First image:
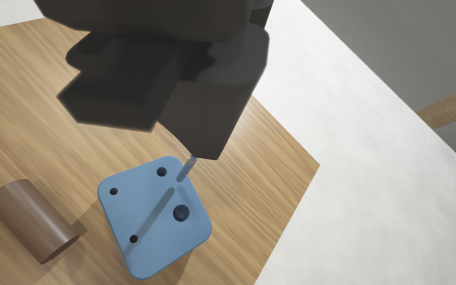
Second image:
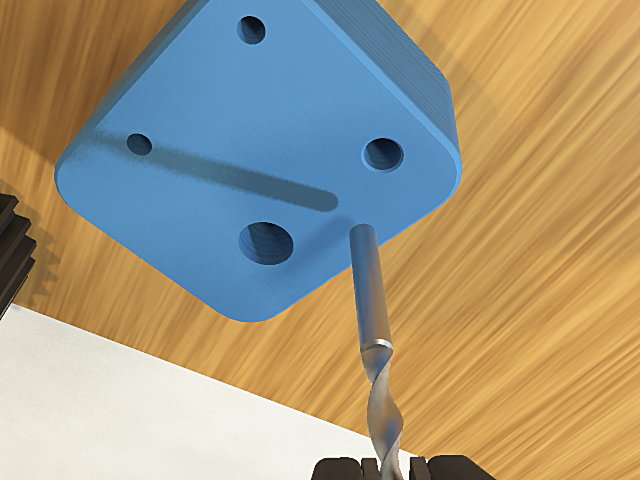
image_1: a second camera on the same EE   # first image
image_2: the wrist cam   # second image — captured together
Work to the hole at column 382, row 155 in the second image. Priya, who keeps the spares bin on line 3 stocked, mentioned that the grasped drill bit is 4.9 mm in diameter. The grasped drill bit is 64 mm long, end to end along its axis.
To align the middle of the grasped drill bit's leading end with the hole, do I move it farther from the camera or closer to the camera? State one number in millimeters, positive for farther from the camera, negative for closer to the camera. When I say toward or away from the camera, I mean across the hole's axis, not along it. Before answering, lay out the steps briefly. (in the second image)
The second image: leading end at [362, 232], hole at [382, 155]
The first image: leading end at [179, 179], hole at [161, 171]
Let g be the gap along the axis, d the offset away from the second image's camera, and s the offset to the right in the second image
s ≈ -3.0 mm
In the second image it looks 14.0 mm out along the axis: 0.53 g + 0.85 d + 0.02 s = 14.0
In the first image it looks 12.7 mm across the axis (right is positive): 1.0 d - 0.08 s = 12.7
Solving: g = 6.5 mm, d = 12.5 mm
Answer: -12.5

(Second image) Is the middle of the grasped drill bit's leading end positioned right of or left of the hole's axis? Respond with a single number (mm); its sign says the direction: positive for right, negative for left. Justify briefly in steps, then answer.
Leading end at [362, 232], hole at [382, 155]
Gap along the axis ≈ 6.5 mm
Pushed straight in, it lands at [363, 211]
Its miss has a component of 16.4 px left
Scale that way ≈ 5.45 px/mm
Offset = 16.4 / 5.45 = 3.0 mm
Answer: -3.0

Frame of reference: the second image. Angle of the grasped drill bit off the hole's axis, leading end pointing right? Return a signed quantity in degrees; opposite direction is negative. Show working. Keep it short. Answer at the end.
Leading end at [362, 232]
30 mm back along its center line: [377, 360]
If it were straight, that would be at [355, 360]
The difference has a component of 22.8 px right
At about 6.81 px/mm, that's 22.8 / 6.81 = 3.3 mm
Its tail end leans asin(3.3 / 30) = 6° that way, so its leading end points left
Answer: -6

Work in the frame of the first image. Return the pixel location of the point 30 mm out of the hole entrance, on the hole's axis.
[169, 156]

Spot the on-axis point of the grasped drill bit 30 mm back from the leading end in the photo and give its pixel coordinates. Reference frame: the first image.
[192, 159]

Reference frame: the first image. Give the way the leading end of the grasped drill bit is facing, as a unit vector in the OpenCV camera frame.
[-0.43, 0.49, 0.76]

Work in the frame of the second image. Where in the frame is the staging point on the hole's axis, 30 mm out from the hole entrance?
[379, 268]

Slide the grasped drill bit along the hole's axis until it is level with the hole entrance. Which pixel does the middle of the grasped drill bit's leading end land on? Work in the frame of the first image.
[177, 181]

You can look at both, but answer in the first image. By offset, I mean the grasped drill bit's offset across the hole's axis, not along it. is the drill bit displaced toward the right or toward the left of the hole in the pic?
toward the right
